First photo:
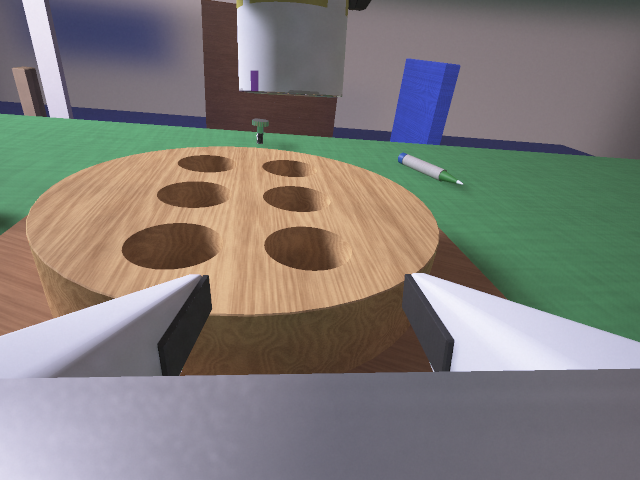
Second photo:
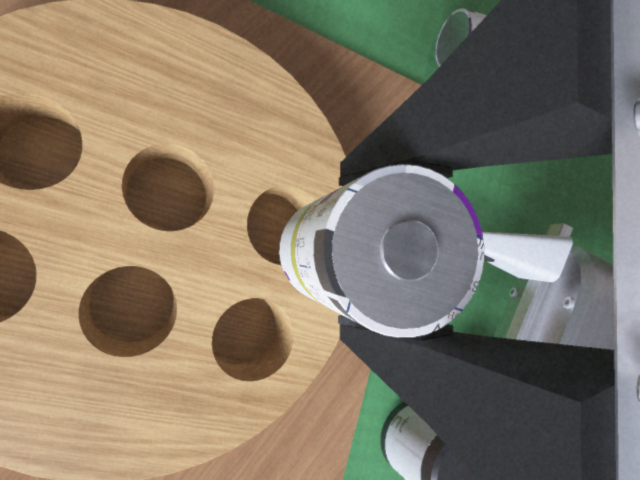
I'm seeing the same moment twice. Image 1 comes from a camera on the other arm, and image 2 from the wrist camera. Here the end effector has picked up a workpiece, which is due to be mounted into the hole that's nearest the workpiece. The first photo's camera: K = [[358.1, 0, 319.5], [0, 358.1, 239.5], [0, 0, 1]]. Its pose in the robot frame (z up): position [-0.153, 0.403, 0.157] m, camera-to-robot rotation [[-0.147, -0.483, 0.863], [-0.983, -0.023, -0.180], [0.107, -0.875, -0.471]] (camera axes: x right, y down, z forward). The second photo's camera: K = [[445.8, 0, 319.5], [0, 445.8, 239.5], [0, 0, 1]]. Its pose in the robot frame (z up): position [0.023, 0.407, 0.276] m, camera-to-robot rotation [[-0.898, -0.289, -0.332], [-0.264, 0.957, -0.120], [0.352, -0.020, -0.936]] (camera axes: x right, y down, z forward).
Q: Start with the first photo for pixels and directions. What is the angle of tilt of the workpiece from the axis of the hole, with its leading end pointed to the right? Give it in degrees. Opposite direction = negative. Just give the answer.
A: 3
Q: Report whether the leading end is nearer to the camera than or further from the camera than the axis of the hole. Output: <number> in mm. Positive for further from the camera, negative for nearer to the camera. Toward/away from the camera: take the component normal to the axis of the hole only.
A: -2.5
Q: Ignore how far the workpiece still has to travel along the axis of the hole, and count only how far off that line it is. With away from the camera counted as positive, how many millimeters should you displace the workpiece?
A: 2.5 mm
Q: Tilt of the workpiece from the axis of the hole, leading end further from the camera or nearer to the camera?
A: Nearer
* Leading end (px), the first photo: x=291, y=94
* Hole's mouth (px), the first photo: x=308, y=246
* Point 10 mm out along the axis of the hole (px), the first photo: x=310, y=224
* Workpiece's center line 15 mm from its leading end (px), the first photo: x=292, y=42
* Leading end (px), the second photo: x=330, y=250
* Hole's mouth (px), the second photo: x=286, y=225
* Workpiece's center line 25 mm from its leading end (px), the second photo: x=352, y=250
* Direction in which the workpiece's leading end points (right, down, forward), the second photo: [-0.22, 0.02, 0.98]
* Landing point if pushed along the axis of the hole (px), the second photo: x=282, y=250
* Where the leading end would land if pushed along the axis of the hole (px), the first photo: x=281, y=247
